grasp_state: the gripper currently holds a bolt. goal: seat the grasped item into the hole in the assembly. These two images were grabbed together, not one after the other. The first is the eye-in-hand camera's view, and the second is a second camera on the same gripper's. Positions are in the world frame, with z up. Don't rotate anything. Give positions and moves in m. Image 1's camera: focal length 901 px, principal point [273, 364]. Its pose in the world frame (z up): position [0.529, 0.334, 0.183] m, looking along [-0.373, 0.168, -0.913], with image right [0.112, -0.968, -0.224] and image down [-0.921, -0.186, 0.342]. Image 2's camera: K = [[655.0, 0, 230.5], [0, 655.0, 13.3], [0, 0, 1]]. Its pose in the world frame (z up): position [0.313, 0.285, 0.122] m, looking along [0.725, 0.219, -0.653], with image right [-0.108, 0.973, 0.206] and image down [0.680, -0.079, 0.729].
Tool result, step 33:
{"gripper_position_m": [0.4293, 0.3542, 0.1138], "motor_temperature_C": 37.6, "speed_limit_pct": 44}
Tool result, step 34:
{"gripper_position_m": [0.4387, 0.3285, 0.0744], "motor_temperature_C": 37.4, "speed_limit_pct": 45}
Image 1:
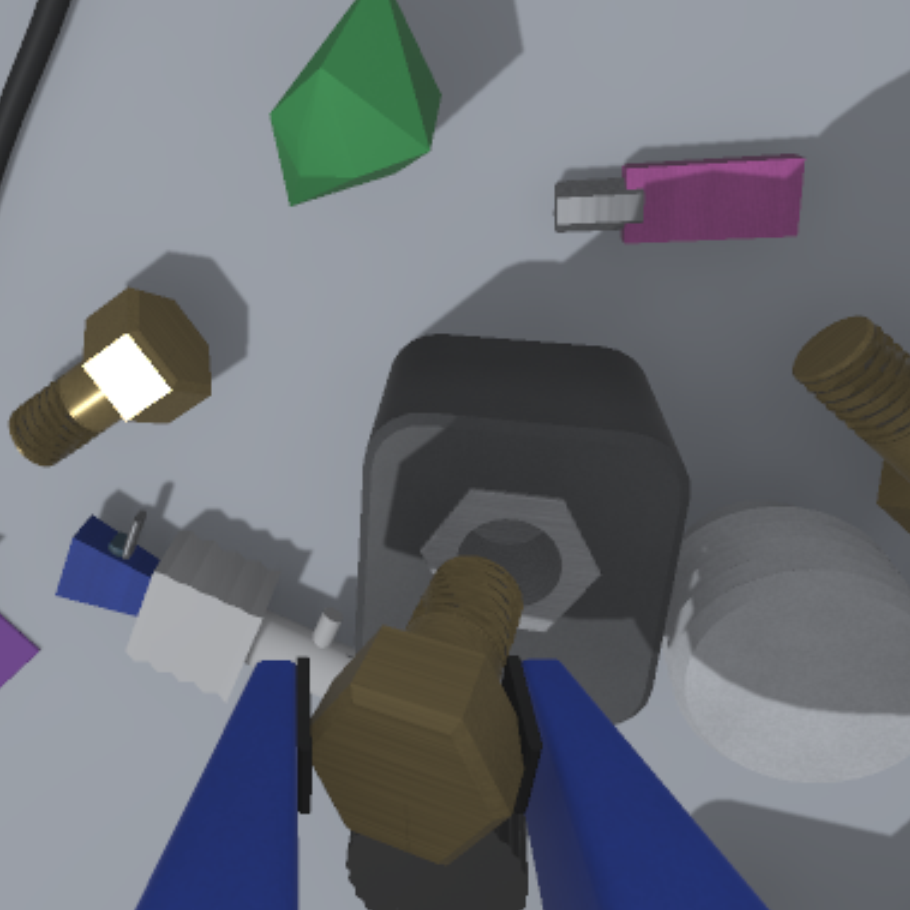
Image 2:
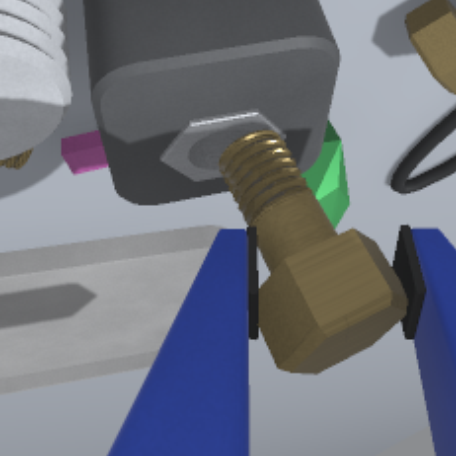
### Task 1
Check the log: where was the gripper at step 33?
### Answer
[0.4293, 0.3542, 0.1138]

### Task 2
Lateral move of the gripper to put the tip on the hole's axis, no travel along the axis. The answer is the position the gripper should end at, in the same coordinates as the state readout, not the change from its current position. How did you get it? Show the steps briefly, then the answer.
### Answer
Now at [0.4387, 0.3285, 0.0744]
Move by [0.0047, -0.0043, 0.0000]
x: 0.4387 + 0.0047 = 0.4434
y: 0.3285 - 0.0043 = 0.3242
z: 0.0744 + 0.0000 = 0.0744
Final answer: [0.4434, 0.3242, 0.0744]

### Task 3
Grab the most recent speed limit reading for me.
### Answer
45%

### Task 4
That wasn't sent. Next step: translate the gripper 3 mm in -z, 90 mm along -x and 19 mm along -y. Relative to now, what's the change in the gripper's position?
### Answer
[-0.0900, -0.0190, -0.0030]
